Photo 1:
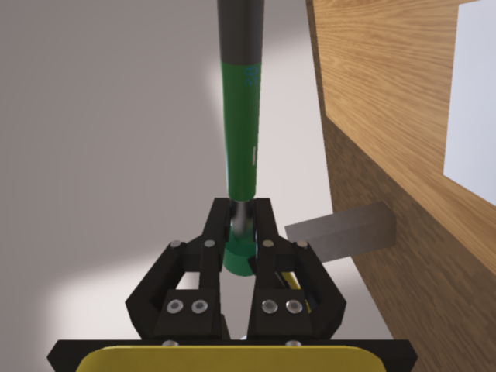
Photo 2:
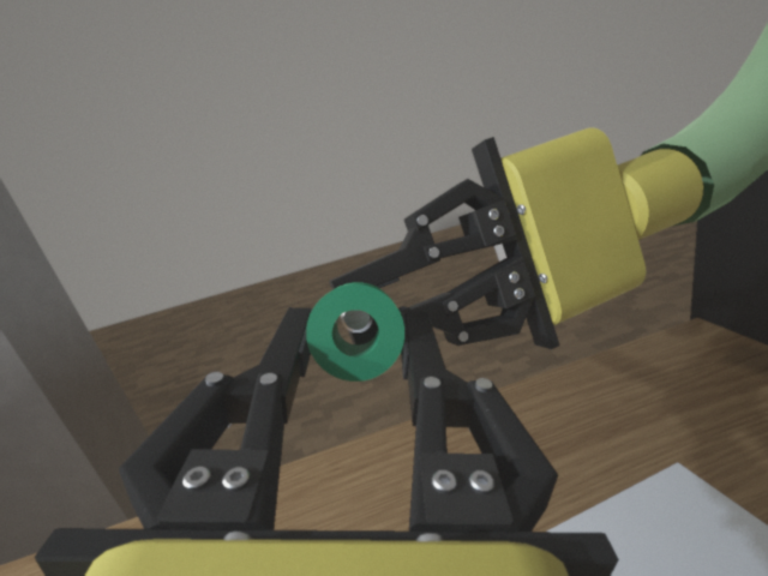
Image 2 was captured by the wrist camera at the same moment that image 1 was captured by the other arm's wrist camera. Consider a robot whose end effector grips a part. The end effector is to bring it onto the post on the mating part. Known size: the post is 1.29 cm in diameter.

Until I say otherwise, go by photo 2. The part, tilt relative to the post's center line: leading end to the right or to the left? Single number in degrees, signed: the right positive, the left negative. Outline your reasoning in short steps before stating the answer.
Leading end at (358, 324)
20 mm back along its center line: (355, 332)
If it were straight, that would be at (354, 335)
The difference has a component of 1.5 px to the right
At about 2.9 px/mm, that's 1.5 / 2.9 = 0.5 mm
Its rear end leans asin(0.5 / 20) = 1° that way, so its leading end points to the left
Answer: -1
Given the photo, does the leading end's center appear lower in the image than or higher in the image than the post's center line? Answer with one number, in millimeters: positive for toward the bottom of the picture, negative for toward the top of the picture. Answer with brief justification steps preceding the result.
Leading end at (358, 324), post at (356, 317)
Gap along the axis ≈ 2.6 mm
Pushed straight on, it lands at (358, 323)
Its miss has a component of 6.1 px toward the bottom of the picture
Scale that way ≈ 2.46 px/mm
Offset = 6.1 / 2.46 = 2.5 mm
Answer: +2.5
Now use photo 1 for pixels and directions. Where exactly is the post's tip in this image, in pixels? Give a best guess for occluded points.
(241, 232)
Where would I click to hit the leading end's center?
(245, 234)
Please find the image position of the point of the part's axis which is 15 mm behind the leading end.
(245, 249)
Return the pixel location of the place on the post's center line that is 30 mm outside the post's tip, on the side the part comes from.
(242, 258)
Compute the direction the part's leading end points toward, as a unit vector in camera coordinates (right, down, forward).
[0.05, -0.77, -0.64]
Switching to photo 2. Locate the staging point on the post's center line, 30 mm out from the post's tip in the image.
(350, 332)
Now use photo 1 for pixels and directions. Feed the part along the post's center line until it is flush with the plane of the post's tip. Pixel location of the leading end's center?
(245, 232)
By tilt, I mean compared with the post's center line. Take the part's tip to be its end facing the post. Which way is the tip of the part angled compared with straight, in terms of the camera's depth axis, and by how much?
Away from the camera, 2°
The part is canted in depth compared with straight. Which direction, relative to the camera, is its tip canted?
Away from the camera
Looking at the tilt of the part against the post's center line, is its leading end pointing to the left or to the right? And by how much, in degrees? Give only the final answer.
2° right
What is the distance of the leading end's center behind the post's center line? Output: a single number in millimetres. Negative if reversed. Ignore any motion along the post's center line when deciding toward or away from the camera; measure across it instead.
+0.1
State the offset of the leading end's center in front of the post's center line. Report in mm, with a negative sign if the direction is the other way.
-0.1
